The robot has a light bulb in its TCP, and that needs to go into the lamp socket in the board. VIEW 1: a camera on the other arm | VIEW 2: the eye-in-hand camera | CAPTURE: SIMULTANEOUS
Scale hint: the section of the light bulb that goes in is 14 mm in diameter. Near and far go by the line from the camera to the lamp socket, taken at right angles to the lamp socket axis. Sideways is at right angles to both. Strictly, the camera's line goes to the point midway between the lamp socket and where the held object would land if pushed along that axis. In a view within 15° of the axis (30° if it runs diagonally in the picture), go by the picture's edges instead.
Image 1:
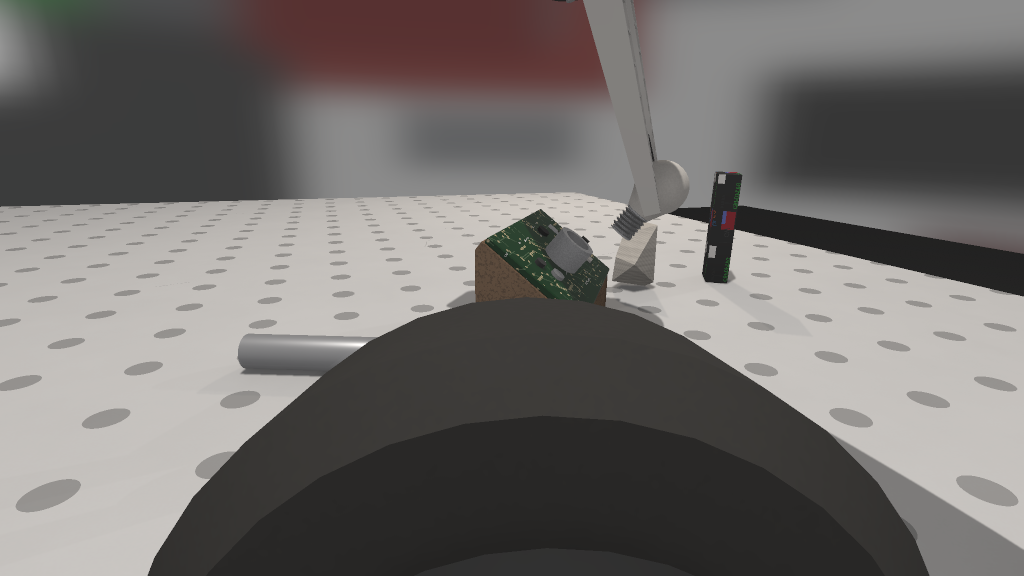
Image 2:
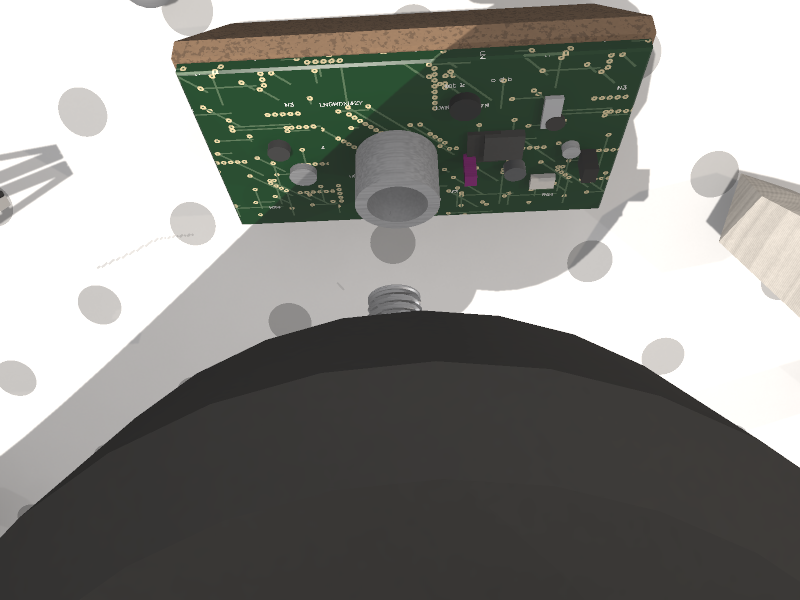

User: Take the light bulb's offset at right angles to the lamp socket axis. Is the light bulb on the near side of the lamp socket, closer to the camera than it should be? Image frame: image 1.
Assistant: Yes
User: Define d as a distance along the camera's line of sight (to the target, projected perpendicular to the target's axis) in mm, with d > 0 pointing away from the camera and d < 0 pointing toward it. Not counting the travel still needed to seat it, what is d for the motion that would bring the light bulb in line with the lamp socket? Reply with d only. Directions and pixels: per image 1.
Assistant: 1.7
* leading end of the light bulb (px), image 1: (619,232)
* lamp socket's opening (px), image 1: (577,240)
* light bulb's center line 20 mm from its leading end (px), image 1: (646,203)
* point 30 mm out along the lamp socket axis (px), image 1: (615,198)
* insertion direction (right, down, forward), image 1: [-0.60, 0.70, 0.39]
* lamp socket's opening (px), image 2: (397,205)
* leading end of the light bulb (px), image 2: (394,296)
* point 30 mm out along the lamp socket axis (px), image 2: (400,311)
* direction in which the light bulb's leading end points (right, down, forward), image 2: [-0.06, -0.89, 0.46]
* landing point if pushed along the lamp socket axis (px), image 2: (392,235)
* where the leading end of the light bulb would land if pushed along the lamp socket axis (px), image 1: (596,257)
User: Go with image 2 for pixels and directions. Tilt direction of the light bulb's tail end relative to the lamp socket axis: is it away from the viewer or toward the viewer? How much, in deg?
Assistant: 0°
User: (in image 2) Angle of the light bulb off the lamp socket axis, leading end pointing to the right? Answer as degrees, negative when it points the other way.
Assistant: -2
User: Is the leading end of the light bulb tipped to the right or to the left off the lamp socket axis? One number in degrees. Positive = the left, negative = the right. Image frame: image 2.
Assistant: 2
